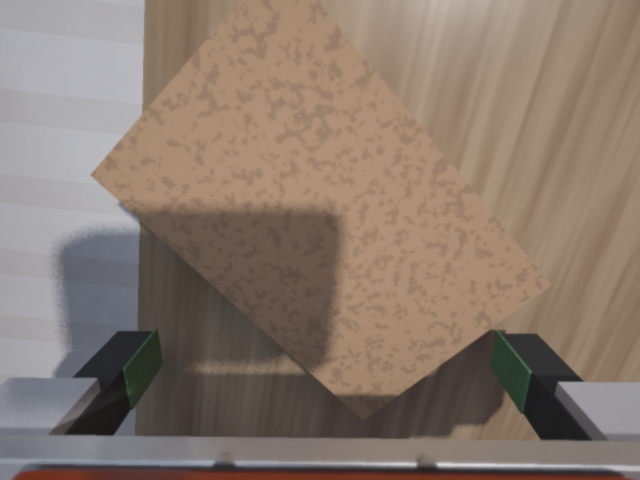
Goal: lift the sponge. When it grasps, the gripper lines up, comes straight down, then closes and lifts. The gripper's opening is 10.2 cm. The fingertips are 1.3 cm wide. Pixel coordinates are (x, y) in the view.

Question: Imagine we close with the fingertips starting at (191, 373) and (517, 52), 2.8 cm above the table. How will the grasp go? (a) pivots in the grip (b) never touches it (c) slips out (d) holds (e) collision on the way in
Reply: b
